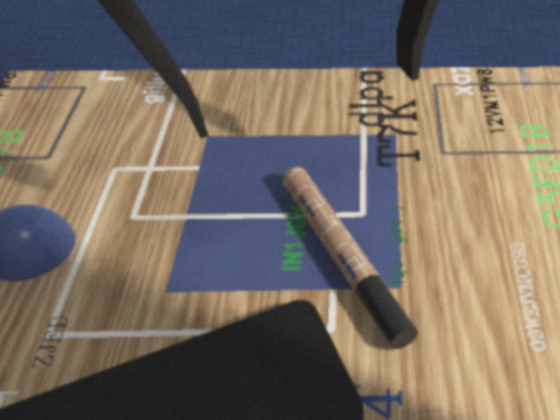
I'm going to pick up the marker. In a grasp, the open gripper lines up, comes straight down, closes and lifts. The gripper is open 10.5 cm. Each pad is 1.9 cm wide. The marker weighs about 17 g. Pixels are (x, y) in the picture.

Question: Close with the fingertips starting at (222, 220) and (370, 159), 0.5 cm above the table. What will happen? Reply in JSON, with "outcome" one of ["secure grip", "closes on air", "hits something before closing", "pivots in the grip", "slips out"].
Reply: {"outcome": "secure grip"}
